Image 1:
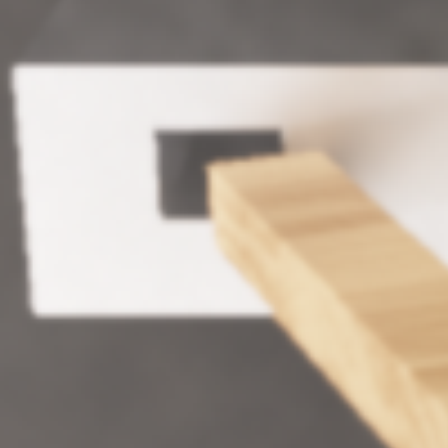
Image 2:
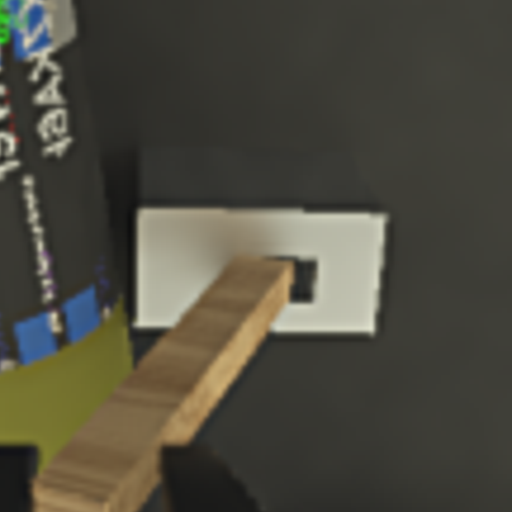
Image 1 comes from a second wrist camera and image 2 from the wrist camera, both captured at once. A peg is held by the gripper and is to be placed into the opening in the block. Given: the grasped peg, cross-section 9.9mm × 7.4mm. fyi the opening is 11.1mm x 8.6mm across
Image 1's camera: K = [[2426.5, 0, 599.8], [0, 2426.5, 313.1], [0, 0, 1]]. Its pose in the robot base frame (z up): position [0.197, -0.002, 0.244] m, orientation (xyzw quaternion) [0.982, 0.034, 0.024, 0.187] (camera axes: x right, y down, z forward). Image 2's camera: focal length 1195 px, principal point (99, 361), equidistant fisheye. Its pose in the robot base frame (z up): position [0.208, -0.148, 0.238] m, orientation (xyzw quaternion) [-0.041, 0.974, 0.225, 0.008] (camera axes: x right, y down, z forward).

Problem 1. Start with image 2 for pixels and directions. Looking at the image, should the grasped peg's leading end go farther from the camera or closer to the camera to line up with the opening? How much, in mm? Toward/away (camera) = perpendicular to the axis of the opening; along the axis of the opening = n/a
2.6 mm farther

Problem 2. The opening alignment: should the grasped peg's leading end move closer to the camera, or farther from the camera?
Farther

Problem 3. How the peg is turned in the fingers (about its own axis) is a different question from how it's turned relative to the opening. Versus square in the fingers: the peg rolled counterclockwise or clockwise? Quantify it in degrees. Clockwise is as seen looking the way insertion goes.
0°

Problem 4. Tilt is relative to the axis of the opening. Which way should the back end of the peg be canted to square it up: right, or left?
It should be canted right.

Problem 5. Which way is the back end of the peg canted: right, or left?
It's canted left.

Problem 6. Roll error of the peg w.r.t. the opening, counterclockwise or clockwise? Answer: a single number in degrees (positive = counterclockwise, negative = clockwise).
1

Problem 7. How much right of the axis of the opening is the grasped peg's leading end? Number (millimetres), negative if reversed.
-3.5

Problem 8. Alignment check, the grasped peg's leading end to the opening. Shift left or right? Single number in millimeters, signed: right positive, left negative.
3.5

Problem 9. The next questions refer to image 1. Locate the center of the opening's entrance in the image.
(221, 176)

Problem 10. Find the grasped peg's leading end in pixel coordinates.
(266, 198)

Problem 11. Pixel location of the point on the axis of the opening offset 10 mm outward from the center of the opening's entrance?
(207, 213)

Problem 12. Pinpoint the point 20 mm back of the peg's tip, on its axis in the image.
(337, 268)

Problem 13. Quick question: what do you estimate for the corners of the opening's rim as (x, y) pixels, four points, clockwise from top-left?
(154, 129), (282, 129), (286, 222), (160, 223)

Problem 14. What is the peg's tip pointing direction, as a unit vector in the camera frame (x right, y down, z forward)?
[-0.40, -0.32, 0.86]

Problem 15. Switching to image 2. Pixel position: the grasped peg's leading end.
(264, 276)

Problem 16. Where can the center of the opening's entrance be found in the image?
(285, 280)

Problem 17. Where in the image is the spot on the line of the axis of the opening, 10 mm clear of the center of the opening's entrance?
(291, 302)

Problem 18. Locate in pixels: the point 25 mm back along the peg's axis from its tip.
(219, 332)

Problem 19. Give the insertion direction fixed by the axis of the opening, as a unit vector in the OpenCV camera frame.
[0.03, -0.44, 0.90]

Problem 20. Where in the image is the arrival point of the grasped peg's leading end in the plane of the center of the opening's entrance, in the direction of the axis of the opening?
(263, 272)

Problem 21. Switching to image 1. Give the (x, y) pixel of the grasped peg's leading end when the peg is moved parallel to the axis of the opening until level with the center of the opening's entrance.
(268, 191)

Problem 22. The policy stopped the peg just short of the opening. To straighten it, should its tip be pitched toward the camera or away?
Its tip should be pitched toward the camera.

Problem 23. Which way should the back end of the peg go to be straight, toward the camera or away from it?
Away from the camera, by 9°.

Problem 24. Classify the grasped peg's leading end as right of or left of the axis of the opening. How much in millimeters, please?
4.3 mm right

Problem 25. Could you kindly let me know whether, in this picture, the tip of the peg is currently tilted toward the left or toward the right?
The tip is tilted toward the left.

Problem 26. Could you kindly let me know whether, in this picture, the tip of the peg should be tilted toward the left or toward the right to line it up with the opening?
The tip should be tilted toward the right.
